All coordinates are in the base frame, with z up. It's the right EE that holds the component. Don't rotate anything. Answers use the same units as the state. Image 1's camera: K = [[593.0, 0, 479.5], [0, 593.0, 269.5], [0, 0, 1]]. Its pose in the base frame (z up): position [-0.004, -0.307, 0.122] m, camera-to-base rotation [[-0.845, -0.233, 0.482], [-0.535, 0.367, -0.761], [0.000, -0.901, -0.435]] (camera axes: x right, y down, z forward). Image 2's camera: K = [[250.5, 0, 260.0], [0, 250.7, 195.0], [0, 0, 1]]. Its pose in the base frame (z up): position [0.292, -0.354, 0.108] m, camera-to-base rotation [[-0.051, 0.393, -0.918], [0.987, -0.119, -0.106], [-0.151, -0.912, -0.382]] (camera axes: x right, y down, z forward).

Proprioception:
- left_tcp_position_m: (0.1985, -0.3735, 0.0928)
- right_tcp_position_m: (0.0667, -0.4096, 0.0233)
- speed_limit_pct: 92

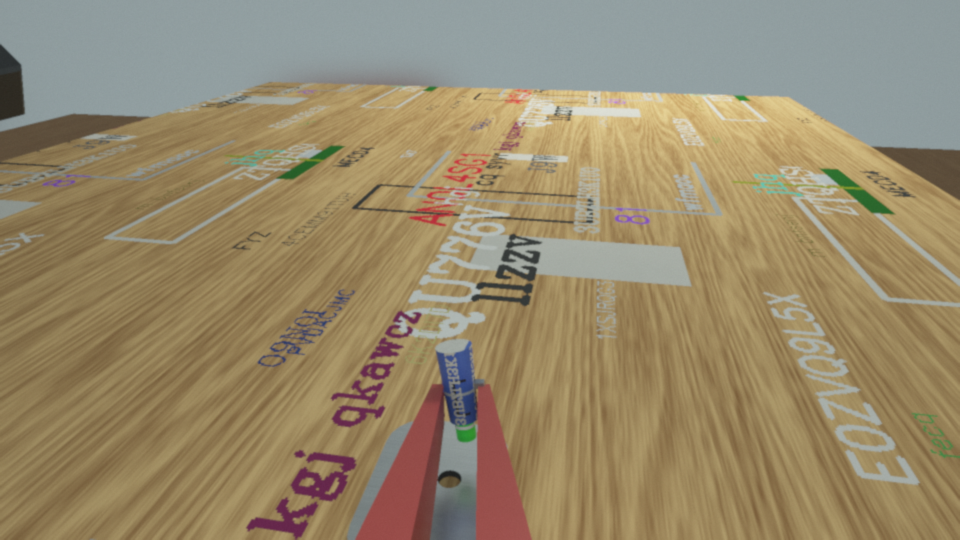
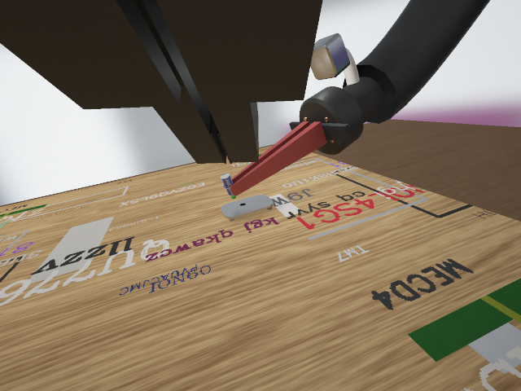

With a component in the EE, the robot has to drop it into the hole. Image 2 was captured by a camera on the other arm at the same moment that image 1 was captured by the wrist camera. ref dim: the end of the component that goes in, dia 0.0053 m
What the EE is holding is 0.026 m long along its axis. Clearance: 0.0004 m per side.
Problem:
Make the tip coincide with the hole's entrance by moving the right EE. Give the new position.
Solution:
(0.0672, -0.4020, 0.0148)
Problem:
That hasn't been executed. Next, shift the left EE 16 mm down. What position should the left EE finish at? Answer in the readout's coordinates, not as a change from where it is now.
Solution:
(0.1985, -0.3735, 0.0768)
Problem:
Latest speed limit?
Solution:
92%
